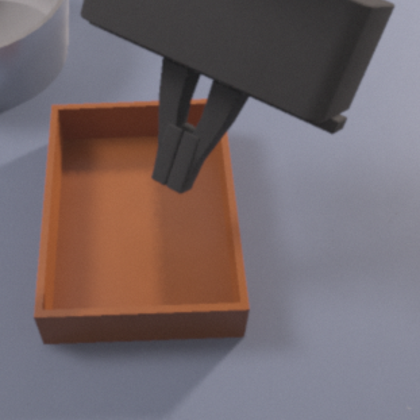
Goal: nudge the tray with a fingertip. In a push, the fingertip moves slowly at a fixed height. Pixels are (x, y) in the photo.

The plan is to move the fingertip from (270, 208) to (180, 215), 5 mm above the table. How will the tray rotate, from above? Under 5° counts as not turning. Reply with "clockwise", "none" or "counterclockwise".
none

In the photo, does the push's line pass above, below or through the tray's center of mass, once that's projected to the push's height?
Through it

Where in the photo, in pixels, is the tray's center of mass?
(140, 217)

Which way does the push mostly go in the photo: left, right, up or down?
left
